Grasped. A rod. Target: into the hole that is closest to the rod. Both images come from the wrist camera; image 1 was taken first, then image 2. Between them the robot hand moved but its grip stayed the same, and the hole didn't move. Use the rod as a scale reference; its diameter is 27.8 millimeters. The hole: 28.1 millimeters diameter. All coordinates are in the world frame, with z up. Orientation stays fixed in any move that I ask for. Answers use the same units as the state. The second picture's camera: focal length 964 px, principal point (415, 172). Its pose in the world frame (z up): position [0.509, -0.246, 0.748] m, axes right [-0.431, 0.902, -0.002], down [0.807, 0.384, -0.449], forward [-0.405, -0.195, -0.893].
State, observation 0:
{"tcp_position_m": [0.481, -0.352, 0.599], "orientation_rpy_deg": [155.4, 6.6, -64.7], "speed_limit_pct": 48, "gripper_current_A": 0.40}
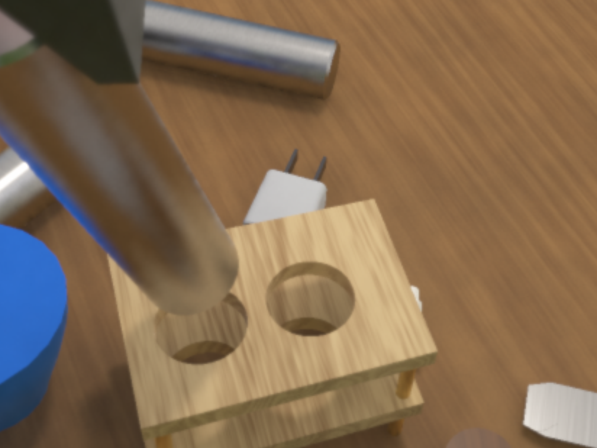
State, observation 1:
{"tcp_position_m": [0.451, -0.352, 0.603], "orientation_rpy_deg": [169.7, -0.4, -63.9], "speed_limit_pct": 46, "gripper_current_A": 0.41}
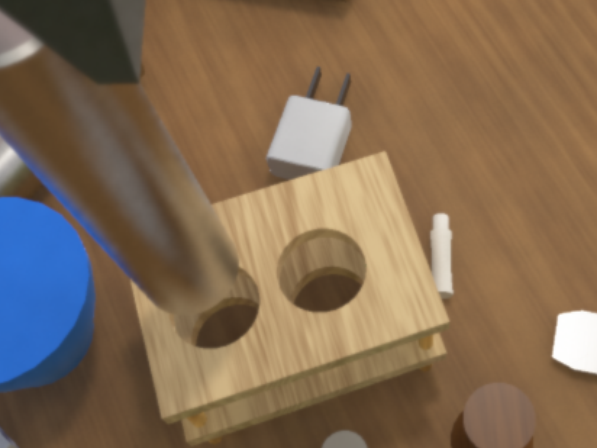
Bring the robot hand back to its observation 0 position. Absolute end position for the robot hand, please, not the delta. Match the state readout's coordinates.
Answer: [0.481, -0.352, 0.599]
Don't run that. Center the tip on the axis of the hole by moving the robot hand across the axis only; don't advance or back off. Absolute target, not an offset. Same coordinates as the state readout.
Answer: [0.451, -0.350, 0.603]
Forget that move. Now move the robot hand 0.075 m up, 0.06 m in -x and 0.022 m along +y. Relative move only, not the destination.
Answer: [-0.060, 0.022, 0.075]
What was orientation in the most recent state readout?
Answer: [169.7, -0.4, -63.9]
